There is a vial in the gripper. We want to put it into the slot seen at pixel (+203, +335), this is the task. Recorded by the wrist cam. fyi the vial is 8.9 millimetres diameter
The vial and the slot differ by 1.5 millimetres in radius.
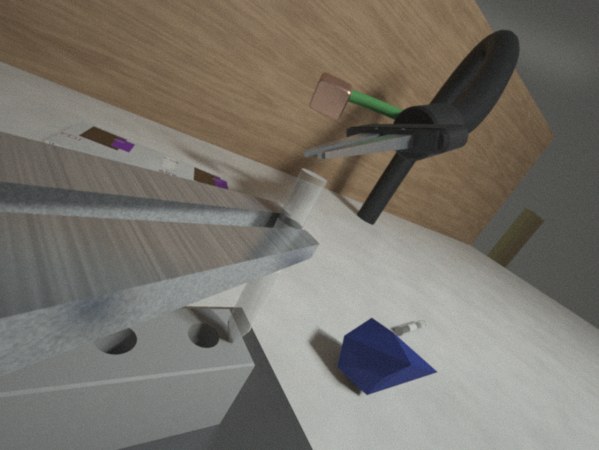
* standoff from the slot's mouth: 0.2 mm
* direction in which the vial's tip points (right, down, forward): [-0.44, 0.85, 0.29]
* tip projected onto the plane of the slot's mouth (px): [230, 341]

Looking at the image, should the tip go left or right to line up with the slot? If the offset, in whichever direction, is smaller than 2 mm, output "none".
left

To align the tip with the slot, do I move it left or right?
left
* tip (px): [231, 340]
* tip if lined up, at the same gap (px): [204, 334]

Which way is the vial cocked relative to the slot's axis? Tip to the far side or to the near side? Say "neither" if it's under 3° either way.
neither

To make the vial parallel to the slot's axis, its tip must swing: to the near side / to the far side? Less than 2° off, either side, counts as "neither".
neither
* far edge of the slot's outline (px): [209, 325]

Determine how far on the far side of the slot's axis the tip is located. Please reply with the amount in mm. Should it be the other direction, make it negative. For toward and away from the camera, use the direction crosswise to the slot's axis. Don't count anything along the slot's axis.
3.5

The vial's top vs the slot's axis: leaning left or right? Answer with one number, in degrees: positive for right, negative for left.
-2

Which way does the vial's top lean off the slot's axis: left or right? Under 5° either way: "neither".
neither
